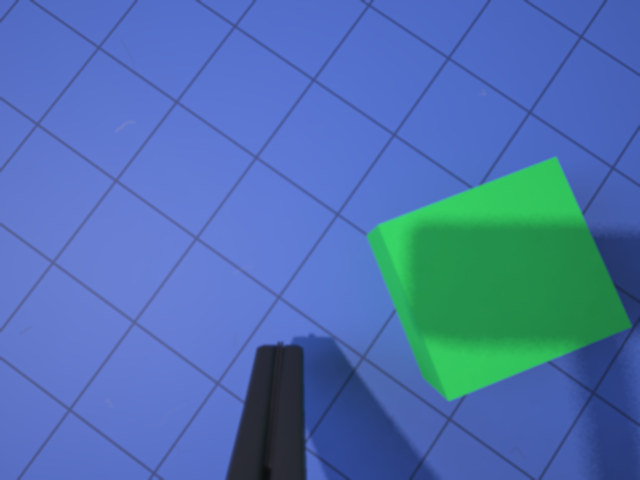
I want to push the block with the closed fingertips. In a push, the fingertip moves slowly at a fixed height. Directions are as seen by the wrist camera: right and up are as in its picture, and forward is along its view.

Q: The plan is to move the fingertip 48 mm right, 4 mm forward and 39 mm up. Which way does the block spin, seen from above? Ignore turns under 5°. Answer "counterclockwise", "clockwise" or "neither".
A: clockwise

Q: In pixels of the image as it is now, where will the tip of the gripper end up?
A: [458, 213]

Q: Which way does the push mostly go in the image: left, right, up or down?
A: right
